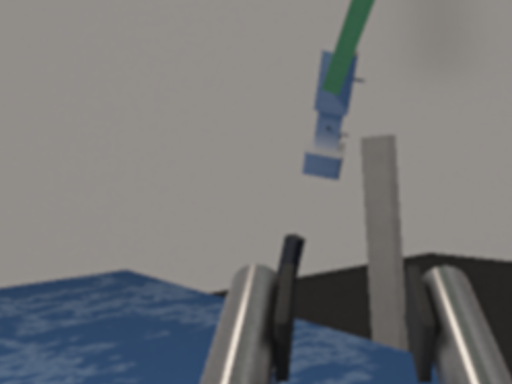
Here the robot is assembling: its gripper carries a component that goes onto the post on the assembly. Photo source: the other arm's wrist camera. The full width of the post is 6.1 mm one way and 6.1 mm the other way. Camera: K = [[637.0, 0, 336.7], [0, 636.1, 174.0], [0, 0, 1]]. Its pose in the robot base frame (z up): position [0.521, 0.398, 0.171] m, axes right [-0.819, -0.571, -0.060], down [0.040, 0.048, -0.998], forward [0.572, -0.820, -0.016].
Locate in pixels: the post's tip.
(295, 236)
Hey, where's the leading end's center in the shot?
(322, 168)
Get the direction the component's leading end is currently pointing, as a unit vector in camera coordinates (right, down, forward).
[-0.15, 0.85, 0.50]
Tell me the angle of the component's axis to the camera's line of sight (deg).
60 deg
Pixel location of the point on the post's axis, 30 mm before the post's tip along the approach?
(311, 166)
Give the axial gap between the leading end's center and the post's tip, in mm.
31 mm
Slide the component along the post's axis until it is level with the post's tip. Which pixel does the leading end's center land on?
(305, 241)
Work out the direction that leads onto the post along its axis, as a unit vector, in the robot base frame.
[0.34, 0.00, -0.94]
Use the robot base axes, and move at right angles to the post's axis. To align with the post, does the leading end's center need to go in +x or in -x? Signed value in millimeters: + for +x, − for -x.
+5
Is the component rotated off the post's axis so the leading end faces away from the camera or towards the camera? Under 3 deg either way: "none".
away
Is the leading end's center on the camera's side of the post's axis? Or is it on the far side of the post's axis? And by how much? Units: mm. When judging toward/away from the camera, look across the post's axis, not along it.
Hard to tell from this view: somewhere between 10 mm to the camera's side and 2 mm to the far side. I'd look again from closer, or from another side.
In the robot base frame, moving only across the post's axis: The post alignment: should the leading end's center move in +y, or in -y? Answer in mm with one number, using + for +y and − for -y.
0
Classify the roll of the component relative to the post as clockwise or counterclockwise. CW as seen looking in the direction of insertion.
counterclockwise
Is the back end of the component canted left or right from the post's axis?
left
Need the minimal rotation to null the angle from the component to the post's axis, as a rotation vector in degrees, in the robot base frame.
[16, 7, 6]
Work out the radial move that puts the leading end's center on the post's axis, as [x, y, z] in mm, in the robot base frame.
[5.3, -0.3, 1.9]
